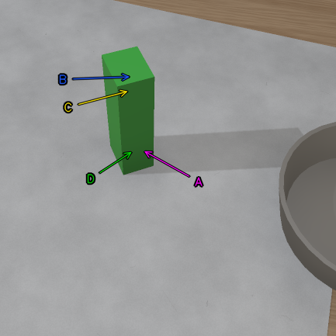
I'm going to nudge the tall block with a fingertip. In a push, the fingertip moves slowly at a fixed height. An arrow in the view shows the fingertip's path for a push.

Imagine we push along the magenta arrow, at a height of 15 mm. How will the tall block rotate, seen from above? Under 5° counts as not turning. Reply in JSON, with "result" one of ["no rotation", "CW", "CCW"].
{"result": "no rotation"}
